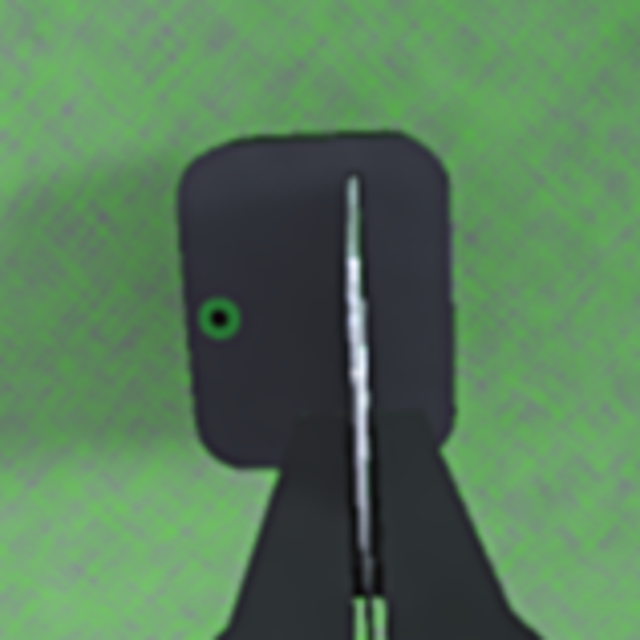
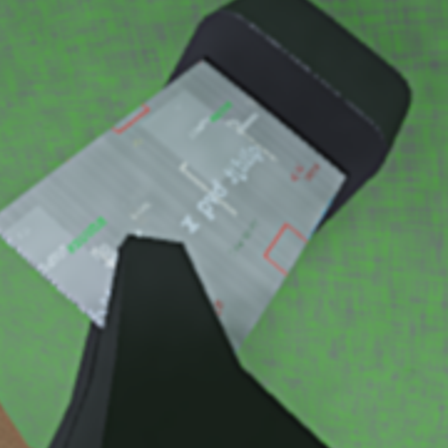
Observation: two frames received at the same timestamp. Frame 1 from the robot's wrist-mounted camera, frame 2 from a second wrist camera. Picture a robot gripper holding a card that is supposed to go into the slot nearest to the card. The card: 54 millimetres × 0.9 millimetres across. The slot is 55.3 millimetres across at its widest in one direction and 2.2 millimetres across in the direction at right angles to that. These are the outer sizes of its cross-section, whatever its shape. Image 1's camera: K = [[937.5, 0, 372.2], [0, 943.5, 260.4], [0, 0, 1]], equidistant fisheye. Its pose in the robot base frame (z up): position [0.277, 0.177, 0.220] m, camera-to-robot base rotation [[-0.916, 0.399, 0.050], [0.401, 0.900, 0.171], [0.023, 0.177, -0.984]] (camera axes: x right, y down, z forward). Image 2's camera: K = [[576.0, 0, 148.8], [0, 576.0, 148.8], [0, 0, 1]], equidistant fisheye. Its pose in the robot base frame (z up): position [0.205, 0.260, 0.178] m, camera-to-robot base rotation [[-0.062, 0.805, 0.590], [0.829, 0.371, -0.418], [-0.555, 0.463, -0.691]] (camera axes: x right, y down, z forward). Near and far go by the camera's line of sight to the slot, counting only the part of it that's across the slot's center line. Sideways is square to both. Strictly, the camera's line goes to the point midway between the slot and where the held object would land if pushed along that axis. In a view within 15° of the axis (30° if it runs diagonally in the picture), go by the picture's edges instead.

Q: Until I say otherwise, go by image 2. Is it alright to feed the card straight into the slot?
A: Yes. It's lined up and straight, so guide it straight in.
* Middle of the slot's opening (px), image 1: (359, 312)
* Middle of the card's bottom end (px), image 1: (359, 314)
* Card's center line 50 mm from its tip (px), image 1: (361, 397)
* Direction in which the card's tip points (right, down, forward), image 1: [-0.02, -0.18, 0.98]
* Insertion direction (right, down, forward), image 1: [-0.02, -0.18, 0.98]
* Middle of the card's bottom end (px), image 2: (273, 118)
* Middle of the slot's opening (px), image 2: (275, 115)
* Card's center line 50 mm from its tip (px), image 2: (186, 213)
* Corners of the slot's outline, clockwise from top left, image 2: (205, 55), (349, 173), (345, 177), (202, 60)
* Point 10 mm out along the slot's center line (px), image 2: (262, 130)
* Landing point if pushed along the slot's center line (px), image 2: (275, 115)
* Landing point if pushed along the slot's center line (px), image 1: (359, 312)
